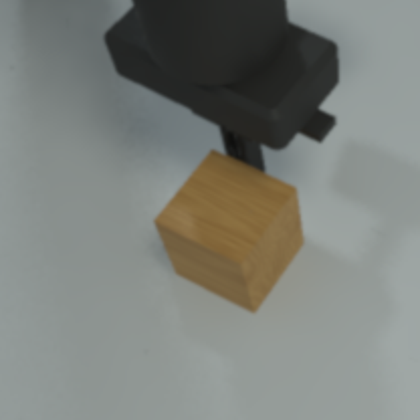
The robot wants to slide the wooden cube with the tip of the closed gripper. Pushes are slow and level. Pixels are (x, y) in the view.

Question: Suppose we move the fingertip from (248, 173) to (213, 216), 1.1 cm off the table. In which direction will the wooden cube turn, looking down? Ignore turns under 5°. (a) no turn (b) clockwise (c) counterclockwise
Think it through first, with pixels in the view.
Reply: In the view, it goes mostly down.
The center of mass is at (233, 232). Projected to the push's height, it's at (237, 248).
The push's line passes left of the center of mass.
Pushing down, left of the center of mass, turns it counterclockwise.
Answer: c
